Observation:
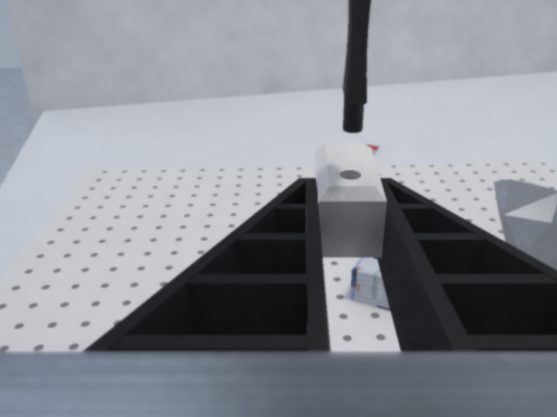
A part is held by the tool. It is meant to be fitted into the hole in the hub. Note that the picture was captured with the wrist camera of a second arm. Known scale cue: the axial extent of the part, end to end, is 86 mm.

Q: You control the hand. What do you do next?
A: It's lined up and straight, so push it straight in.
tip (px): (352, 129)
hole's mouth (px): (350, 174)
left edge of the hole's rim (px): (339, 174)
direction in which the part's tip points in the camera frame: [0.00, 0.87, 0.49]
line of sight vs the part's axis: 68 deg
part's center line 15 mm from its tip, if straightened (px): (356, 54)
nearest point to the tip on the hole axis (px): (352, 129)
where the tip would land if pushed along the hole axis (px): (350, 174)
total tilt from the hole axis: 0 deg
